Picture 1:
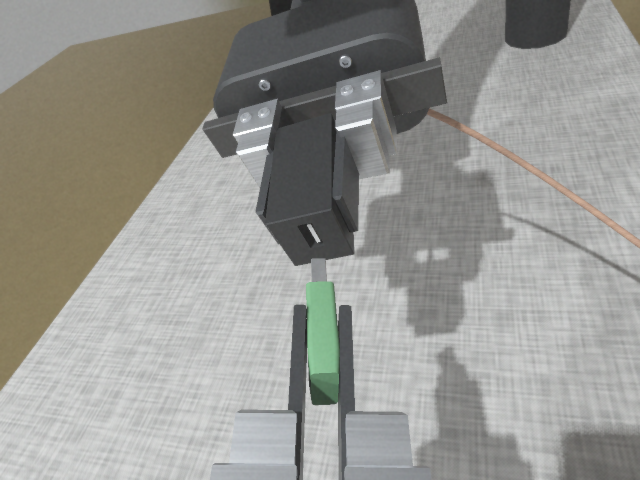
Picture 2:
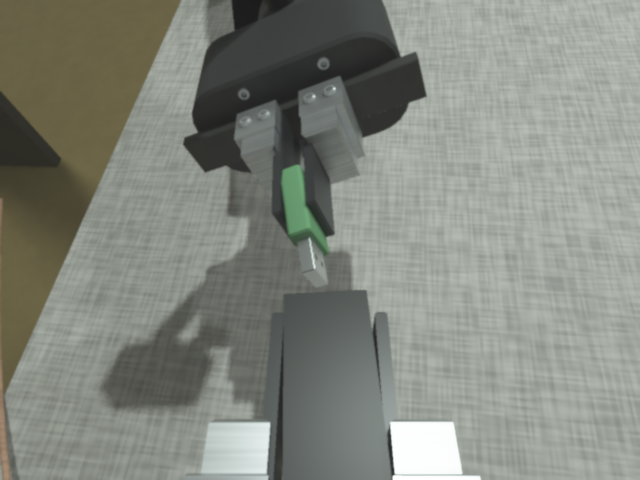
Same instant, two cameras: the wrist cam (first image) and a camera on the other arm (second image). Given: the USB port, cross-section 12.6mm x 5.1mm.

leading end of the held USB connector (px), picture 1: (318, 271)
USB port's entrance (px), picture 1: (311, 235)
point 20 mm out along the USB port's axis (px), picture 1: (309, 287)
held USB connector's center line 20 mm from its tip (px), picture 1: (321, 323)
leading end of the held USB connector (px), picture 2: (315, 278)
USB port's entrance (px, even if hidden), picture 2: (322, 310)
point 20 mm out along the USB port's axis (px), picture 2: (319, 254)
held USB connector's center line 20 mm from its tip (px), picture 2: (306, 226)
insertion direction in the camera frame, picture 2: [0.05, 0.77, -0.63]
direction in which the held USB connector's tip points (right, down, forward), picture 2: [0.15, 0.83, -0.53]
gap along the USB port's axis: 12.7 mm
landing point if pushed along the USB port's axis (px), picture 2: (317, 314)
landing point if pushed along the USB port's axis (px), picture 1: (318, 239)
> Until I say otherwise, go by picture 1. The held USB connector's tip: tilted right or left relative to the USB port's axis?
left
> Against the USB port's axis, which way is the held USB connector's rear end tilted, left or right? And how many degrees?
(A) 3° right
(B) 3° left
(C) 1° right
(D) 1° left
A
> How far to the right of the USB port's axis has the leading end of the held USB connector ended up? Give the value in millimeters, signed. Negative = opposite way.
2.5
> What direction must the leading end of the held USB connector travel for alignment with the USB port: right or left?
left
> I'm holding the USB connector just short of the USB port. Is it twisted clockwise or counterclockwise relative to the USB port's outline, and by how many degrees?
Clockwise, 20 degrees.
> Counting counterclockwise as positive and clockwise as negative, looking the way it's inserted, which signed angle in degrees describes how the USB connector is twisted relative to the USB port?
-20°
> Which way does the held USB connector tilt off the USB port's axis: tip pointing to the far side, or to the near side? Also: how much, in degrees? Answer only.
8° to the far side
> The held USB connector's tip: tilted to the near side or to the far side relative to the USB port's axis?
far side
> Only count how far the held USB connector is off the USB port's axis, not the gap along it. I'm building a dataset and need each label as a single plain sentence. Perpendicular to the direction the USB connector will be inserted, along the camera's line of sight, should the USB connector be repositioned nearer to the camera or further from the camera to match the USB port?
It should be repositioned nearer to the camera.
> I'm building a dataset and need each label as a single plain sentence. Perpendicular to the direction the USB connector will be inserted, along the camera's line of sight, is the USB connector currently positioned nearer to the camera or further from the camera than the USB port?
It is positioned further from the camera.
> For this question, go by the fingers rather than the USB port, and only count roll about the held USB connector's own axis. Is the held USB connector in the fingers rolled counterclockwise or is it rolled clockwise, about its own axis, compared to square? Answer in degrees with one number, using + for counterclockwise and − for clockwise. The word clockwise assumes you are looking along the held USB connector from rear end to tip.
0
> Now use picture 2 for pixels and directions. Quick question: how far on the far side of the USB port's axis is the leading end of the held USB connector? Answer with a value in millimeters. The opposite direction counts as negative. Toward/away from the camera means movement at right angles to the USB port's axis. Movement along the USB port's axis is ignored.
2.5
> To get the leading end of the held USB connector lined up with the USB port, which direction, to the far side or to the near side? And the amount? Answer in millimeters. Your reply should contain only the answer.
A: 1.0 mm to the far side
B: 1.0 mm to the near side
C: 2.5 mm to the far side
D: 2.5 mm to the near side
D
